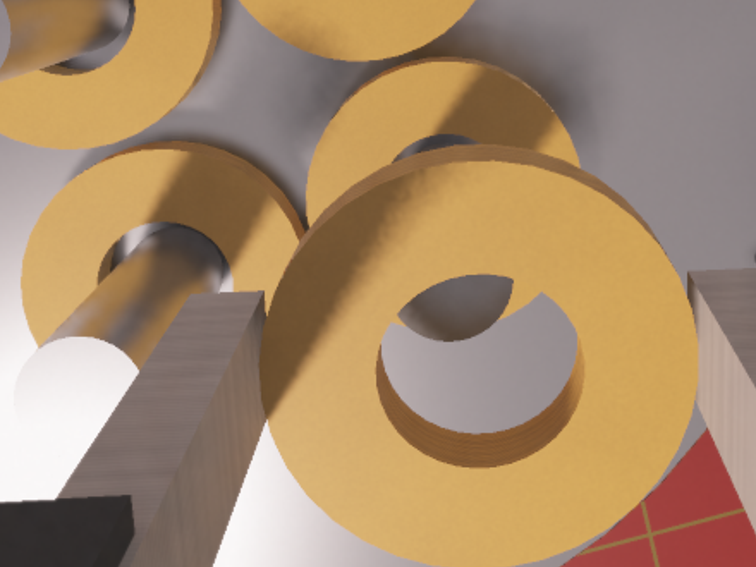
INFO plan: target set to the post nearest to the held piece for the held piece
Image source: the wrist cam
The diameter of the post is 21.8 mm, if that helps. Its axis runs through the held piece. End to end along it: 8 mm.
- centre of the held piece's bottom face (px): (479, 343)
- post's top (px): (450, 281)
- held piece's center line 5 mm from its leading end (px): (480, 360)
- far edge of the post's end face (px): (455, 341)
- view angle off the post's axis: 21°
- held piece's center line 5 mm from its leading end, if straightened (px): (481, 358)
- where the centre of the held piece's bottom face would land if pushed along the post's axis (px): (473, 294)

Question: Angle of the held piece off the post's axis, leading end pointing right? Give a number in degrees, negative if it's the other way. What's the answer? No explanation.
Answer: 2

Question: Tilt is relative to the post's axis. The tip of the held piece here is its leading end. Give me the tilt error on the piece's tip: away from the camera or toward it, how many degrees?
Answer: Toward the camera, 3°

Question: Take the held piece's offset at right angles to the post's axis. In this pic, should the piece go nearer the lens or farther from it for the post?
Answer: Nearer

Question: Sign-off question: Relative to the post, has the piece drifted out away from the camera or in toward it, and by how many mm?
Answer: Out away from the camera, 3 mm

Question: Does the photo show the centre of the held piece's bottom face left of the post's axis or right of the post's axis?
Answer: right
